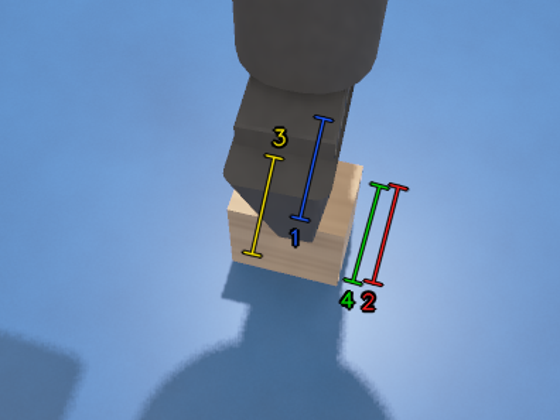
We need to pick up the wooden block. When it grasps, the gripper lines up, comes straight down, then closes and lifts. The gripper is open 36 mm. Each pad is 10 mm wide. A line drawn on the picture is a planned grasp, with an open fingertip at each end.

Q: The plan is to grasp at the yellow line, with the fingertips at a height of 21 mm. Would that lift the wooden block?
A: Yes.
